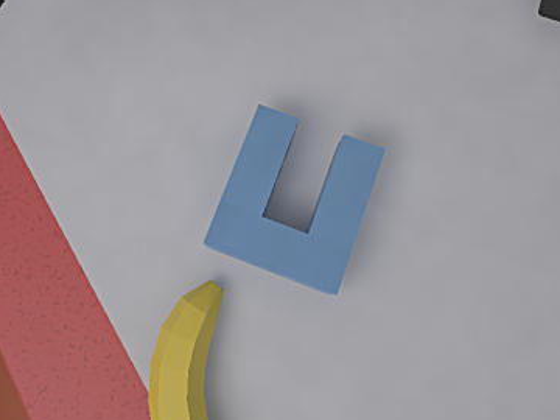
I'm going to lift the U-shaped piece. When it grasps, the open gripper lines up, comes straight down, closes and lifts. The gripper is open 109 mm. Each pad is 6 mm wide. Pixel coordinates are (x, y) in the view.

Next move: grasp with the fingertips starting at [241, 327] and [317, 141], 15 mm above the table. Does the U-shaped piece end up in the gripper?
Yes
